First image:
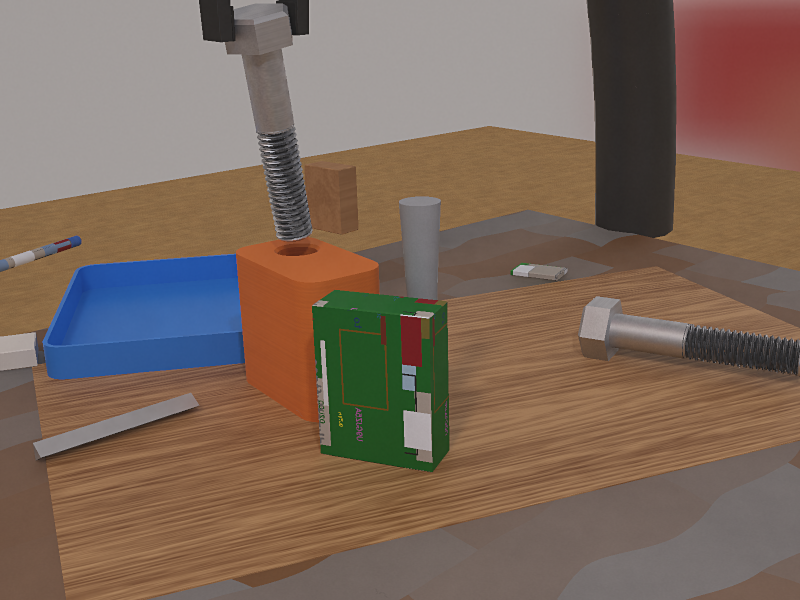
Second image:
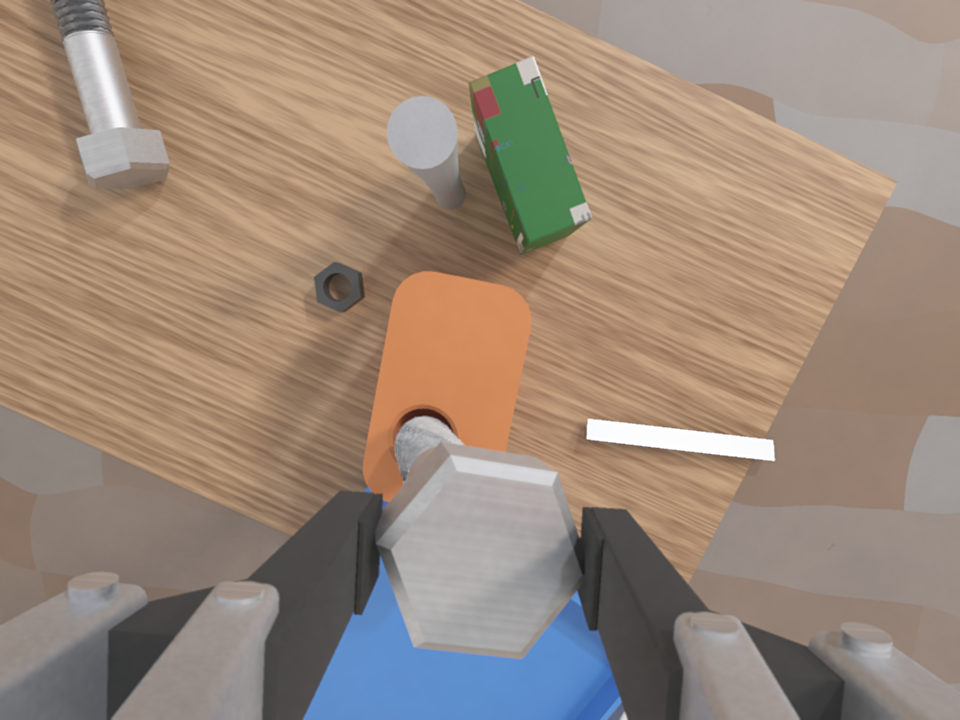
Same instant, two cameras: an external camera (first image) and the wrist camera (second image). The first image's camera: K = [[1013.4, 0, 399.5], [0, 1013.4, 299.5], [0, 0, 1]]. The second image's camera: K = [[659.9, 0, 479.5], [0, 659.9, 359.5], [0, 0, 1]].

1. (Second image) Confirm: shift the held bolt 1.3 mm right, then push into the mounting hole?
Not yet. That move goes the wrong way. Tilt the held bolt's tail end 11 deg left and 4 deg down in the image, pivoting on its leading end. Move the held bolt 1.3 mm left. Then push it straight in.

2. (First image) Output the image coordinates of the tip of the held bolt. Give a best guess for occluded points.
[294, 234]

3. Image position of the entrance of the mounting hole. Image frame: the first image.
[297, 249]

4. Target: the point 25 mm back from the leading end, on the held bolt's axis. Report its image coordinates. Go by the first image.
[286, 190]

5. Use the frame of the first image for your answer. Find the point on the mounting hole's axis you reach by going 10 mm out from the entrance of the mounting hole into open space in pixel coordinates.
[296, 231]

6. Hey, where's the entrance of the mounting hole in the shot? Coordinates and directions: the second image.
[422, 439]

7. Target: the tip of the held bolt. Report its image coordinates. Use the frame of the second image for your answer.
[423, 445]

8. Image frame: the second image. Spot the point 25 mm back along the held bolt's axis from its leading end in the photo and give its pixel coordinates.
[431, 458]

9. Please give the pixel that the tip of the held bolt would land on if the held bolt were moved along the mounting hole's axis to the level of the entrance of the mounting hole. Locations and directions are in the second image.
[426, 439]

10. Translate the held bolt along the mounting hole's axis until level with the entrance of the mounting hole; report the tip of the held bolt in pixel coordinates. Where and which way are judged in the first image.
[295, 250]

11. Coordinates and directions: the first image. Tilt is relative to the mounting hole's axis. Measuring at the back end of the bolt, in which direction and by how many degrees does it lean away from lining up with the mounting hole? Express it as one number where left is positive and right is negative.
+6°

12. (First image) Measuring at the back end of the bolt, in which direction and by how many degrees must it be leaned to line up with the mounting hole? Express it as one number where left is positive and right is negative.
-6°
